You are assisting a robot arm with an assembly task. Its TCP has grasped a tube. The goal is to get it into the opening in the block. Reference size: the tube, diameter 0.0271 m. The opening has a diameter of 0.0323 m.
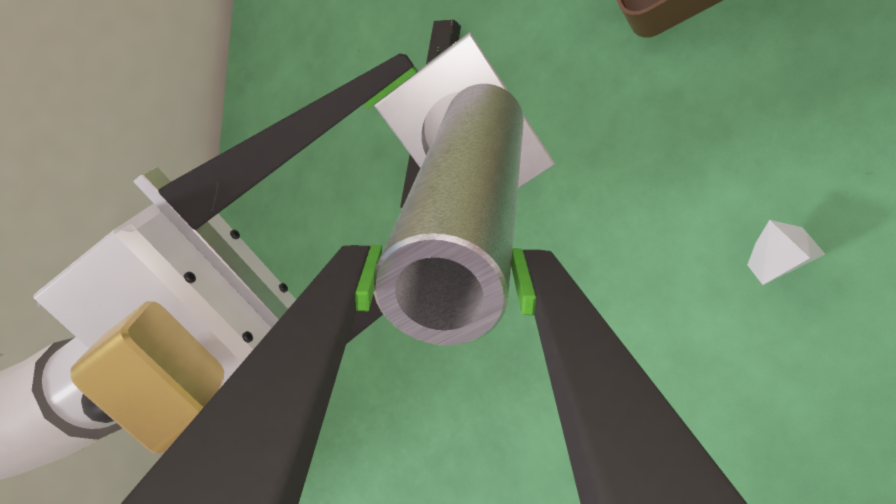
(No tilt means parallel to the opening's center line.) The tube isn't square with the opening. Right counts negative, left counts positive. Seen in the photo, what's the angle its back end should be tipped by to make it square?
-6°
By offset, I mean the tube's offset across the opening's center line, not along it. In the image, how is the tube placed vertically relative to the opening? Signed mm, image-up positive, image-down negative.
+6.0 mm
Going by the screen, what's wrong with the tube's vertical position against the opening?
It's high
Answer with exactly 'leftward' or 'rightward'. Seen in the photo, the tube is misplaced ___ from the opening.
rightward
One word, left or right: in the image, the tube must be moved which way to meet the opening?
left
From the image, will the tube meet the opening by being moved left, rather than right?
Yes
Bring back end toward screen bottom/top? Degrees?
Toward screen top, 8°
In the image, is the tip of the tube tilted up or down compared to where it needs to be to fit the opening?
up
